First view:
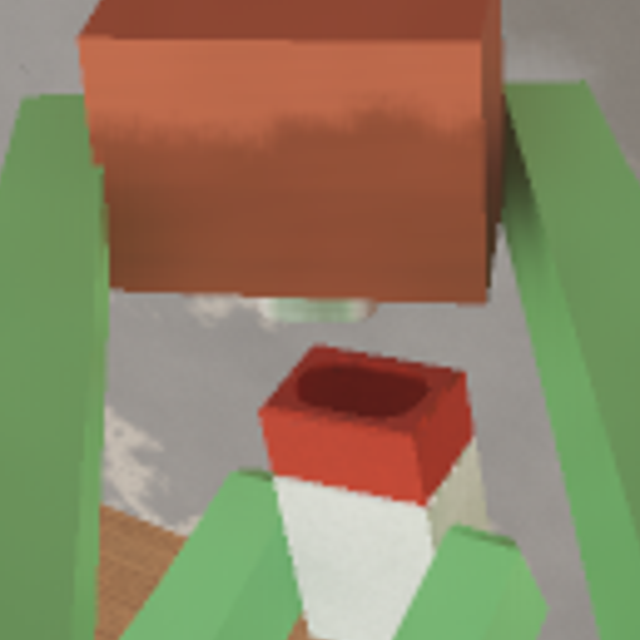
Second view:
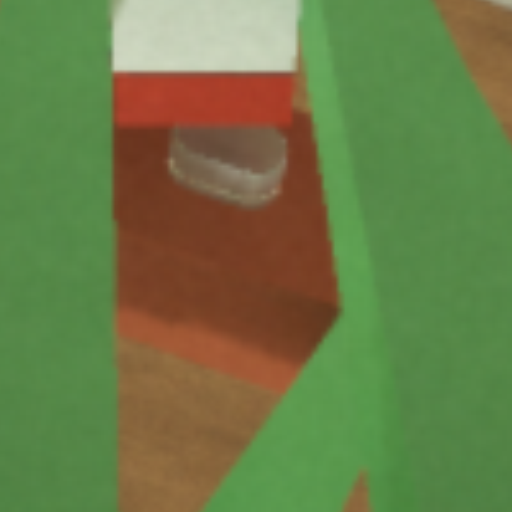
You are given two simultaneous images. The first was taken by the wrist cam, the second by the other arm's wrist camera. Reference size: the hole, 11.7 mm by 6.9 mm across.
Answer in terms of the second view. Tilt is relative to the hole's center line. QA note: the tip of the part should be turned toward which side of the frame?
Left

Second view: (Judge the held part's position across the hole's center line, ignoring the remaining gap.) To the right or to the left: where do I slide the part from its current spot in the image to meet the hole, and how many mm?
To the left, 2.4 mm

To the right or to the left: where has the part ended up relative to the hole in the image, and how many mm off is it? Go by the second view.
To the right, 2.4 mm

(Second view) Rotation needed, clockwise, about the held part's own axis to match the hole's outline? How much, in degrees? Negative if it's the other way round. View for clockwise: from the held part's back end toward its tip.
19

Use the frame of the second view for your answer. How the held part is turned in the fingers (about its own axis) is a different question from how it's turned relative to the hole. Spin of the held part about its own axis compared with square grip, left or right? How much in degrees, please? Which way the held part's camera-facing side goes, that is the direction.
13 deg right

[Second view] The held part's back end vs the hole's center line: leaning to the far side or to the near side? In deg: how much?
4 deg to the far side

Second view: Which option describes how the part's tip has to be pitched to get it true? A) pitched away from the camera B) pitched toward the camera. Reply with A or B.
A

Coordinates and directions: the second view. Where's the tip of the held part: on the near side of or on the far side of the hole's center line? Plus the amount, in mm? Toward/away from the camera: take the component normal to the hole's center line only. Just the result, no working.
0.1 mm to the near side
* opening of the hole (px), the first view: [360, 387]
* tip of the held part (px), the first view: [318, 304]
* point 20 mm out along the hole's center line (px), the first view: [321, 183]
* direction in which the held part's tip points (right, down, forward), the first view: [0.08, 0.92, 0.39]
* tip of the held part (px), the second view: [230, 138]
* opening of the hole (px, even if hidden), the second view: [204, 81]
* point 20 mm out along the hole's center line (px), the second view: [202, 208]
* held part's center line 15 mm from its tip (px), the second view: [215, 218]
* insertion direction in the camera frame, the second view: [-0.02, -0.71, -0.70]
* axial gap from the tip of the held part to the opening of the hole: 8.2 mm
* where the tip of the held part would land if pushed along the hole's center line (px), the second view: [232, 83]
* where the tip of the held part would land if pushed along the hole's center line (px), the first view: [334, 383]

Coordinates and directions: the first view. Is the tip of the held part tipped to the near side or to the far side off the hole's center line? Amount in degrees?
1 deg to the near side
